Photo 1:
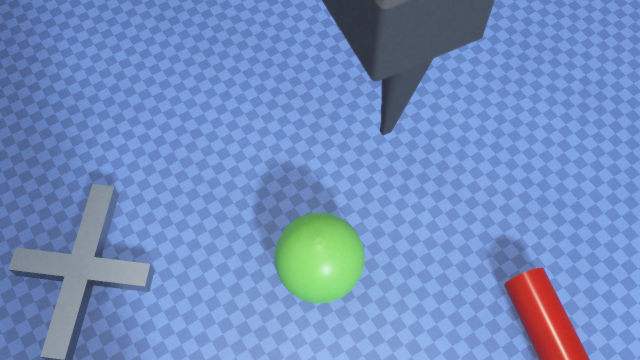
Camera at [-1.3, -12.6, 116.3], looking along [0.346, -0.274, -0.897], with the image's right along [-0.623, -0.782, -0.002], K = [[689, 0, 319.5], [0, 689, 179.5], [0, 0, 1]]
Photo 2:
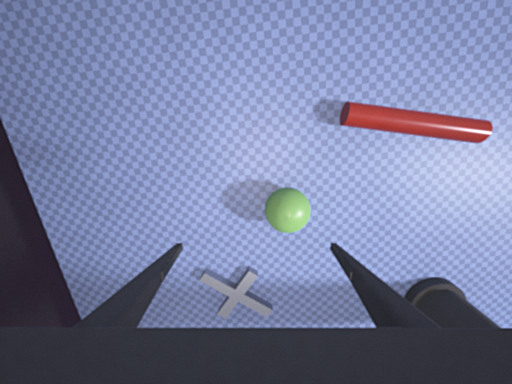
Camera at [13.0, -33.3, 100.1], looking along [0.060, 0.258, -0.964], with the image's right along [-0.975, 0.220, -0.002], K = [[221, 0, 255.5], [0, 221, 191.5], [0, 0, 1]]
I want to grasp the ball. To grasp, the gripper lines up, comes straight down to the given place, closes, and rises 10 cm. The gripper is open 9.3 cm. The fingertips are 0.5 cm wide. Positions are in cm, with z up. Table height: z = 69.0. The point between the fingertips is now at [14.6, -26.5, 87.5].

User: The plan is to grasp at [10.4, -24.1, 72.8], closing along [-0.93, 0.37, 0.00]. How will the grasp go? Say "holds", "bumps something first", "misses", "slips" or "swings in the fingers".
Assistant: slips

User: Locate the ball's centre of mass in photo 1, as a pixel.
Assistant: [319, 257]
